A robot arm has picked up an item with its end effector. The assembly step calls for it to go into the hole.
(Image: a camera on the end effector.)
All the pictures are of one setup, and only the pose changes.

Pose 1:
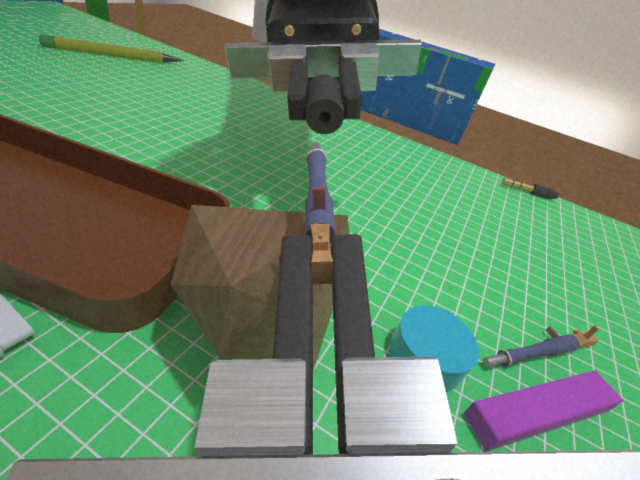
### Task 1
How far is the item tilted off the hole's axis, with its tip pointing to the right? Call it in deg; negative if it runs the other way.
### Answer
-1
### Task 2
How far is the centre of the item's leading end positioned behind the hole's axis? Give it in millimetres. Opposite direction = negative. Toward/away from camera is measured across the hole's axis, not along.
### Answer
6.4
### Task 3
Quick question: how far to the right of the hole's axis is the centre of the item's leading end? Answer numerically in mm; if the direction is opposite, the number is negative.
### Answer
-4.0
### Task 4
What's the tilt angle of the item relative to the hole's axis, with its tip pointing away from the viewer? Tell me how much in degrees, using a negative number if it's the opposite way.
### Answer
11
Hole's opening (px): [324, 117]

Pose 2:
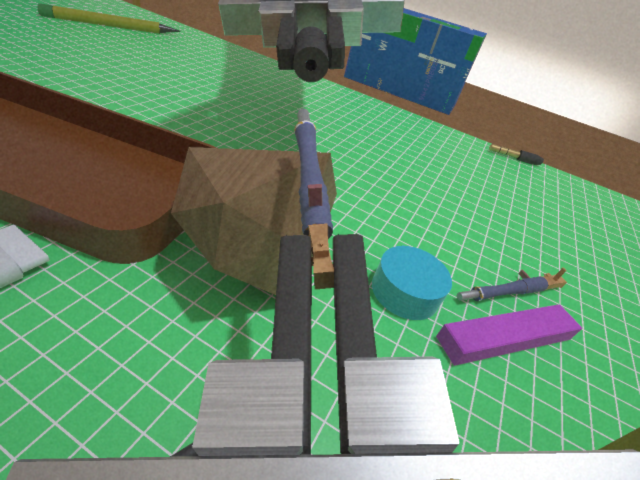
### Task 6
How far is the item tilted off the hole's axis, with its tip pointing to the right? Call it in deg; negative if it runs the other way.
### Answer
-5
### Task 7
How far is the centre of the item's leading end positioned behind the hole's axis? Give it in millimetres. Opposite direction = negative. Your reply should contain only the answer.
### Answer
0.3
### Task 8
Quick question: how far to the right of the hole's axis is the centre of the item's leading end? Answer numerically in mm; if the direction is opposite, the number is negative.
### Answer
-2.8
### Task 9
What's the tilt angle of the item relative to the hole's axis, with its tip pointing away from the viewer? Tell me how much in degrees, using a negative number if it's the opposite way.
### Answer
1
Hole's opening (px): [311, 65]

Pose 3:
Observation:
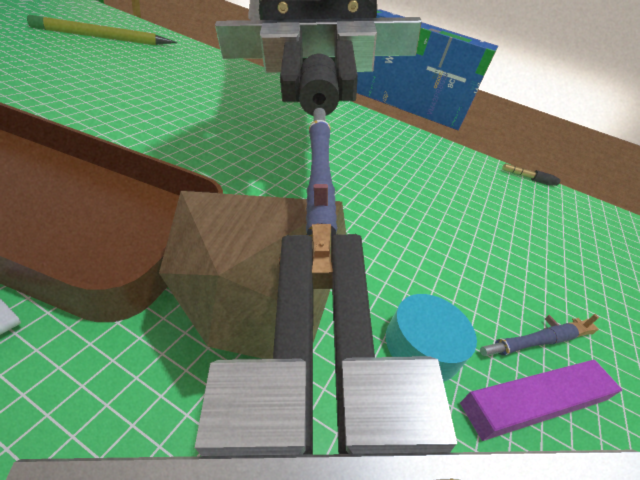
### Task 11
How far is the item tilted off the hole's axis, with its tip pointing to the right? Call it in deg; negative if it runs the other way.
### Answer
0
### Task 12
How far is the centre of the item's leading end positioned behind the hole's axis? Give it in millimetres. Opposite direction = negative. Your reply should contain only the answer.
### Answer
0.0
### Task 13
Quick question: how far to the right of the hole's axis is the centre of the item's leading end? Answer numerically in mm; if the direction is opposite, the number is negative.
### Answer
0.0
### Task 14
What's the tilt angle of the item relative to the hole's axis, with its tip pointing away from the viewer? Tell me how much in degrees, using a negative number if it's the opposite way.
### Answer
0
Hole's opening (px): [319, 99]

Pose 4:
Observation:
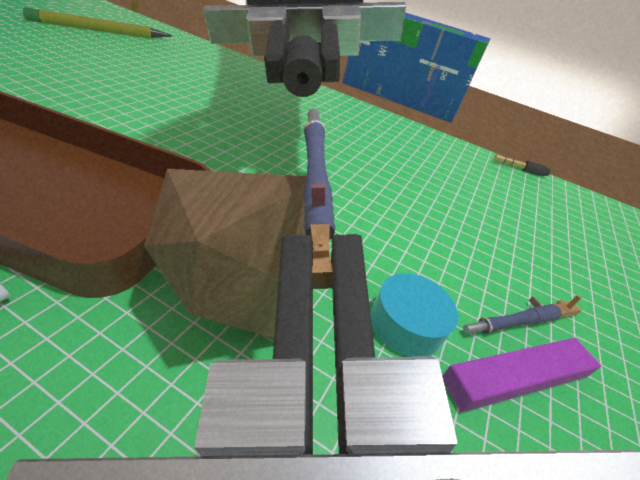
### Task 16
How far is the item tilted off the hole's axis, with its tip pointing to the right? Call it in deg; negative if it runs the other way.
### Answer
-2
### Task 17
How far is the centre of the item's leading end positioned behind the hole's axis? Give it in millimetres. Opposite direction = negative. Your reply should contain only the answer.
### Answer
3.7
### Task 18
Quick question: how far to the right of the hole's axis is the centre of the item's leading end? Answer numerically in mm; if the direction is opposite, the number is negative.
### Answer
4.7
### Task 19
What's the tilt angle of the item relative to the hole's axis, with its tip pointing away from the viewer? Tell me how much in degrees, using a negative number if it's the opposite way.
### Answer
0
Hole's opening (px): [302, 78]

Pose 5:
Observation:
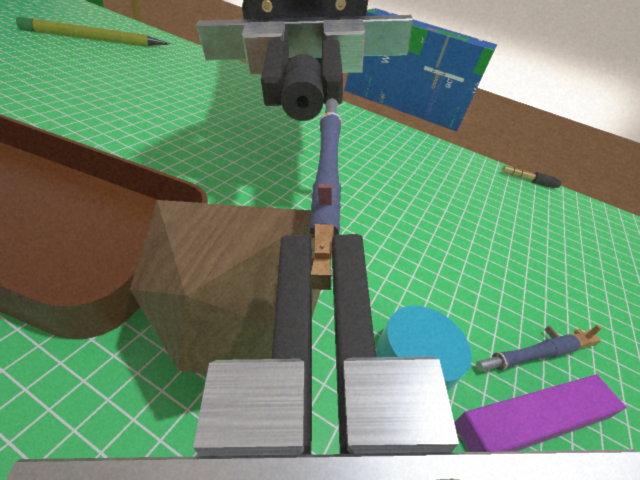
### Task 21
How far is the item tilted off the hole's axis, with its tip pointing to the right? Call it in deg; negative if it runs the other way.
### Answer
4
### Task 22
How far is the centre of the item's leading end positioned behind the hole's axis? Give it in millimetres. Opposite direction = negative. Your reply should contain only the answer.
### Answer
-0.4
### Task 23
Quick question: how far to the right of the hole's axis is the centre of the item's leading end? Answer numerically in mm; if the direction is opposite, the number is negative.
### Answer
11.2
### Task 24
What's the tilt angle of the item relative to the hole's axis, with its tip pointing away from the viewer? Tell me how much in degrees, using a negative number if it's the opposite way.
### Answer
-3
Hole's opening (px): [302, 102]

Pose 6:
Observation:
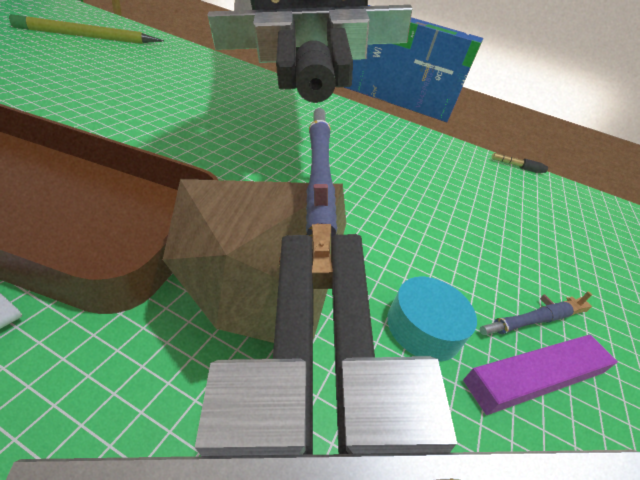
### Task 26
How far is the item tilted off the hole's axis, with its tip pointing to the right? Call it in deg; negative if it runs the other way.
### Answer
2
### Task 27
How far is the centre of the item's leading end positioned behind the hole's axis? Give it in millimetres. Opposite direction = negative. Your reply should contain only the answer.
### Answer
3.2
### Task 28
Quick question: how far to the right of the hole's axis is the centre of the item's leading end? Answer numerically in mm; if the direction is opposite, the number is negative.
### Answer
0.3
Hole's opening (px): [315, 84]

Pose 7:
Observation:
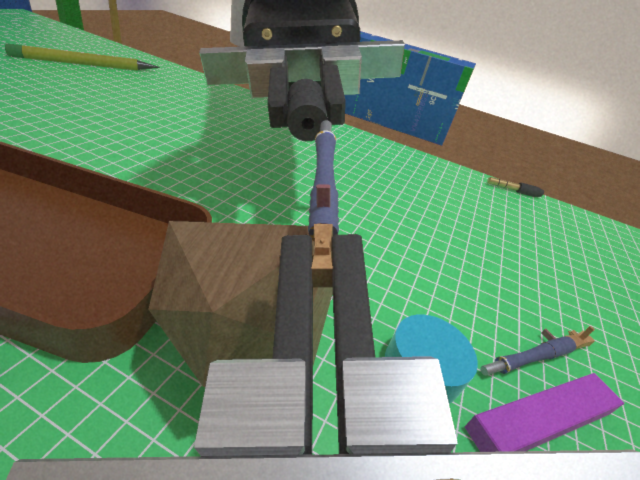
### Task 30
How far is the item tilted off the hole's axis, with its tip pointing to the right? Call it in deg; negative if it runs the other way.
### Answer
5
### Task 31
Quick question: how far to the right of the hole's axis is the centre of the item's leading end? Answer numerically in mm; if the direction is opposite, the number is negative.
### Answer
7.1
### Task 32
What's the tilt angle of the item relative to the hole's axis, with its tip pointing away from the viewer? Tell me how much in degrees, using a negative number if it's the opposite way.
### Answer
3
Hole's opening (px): [307, 123]

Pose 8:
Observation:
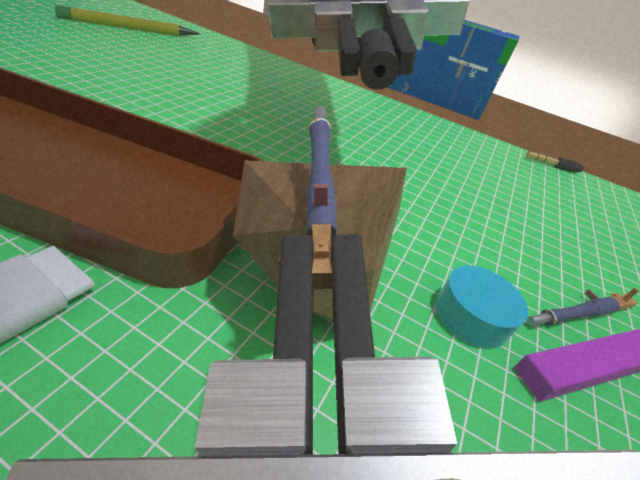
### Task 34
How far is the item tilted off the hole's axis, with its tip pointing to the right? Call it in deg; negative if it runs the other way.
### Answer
0
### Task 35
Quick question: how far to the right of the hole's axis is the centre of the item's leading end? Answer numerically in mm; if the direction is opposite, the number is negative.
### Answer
-25.7
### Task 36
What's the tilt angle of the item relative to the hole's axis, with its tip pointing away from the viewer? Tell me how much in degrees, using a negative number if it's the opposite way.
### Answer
-1
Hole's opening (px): [379, 71]
